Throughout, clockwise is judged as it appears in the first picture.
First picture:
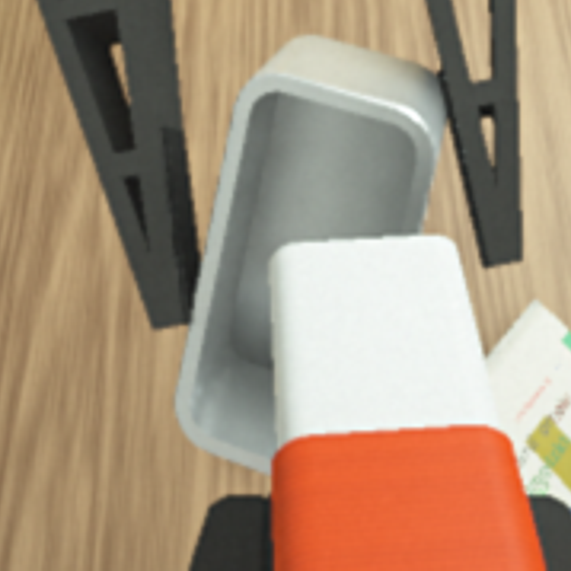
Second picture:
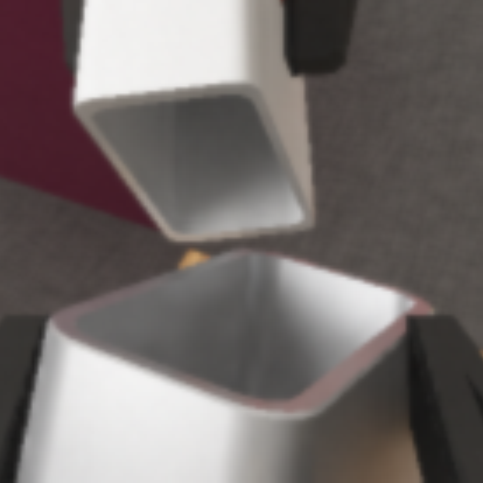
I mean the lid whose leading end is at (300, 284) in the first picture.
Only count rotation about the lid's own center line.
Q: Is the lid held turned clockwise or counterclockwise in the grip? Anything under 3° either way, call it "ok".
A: clockwise
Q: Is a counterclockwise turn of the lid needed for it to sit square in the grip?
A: yes
